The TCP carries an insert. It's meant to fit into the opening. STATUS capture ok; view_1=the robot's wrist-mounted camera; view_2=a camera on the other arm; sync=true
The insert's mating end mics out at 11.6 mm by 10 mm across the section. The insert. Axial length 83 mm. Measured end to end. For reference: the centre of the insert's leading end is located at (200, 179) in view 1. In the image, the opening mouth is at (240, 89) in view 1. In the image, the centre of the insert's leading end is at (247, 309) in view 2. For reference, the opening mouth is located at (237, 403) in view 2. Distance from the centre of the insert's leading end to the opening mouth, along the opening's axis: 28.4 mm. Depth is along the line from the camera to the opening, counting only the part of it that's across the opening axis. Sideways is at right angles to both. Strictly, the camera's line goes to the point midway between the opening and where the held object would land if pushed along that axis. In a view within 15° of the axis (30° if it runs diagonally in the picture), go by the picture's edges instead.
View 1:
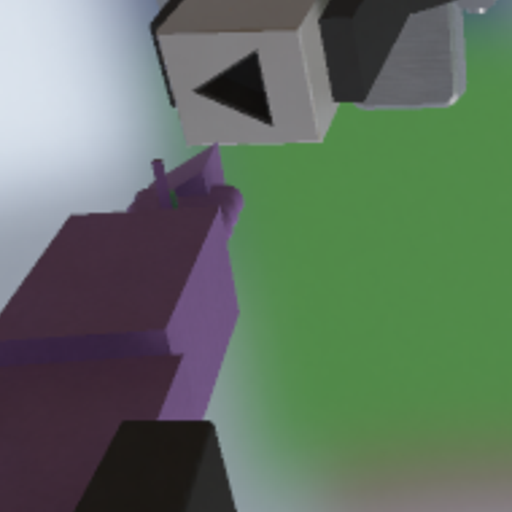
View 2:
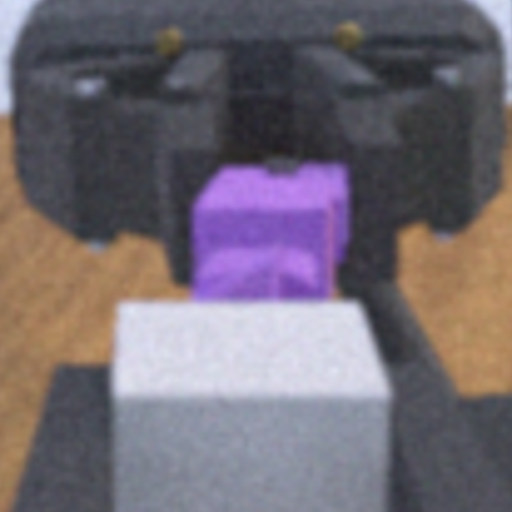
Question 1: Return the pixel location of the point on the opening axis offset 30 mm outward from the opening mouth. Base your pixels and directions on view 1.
(179, 184)

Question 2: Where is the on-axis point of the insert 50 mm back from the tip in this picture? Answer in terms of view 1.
(95, 387)

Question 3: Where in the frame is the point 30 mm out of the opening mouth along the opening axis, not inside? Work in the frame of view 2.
(225, 305)

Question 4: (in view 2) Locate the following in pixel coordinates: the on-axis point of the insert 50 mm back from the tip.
(273, 231)

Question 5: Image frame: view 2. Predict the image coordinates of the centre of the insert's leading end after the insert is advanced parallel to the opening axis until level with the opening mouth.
(261, 401)

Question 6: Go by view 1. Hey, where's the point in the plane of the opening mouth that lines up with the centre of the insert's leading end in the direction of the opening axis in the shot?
(255, 90)

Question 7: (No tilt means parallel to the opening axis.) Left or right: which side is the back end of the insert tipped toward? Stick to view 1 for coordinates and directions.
Right

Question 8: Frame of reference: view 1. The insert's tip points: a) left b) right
a

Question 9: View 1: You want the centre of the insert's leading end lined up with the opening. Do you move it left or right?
Left

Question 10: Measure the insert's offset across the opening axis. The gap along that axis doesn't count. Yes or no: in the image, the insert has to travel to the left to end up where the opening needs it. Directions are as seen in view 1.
Yes

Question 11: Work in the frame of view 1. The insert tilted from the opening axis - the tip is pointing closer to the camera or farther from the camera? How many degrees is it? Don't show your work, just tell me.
Farther, 8.9 degrees

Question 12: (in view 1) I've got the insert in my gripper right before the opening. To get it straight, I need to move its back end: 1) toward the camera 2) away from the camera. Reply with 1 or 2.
2

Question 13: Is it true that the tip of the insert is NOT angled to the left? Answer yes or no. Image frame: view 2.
no

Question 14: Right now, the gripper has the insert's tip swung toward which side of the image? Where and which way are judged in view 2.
Left

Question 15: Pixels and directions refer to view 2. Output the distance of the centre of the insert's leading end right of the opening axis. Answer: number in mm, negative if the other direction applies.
2.4
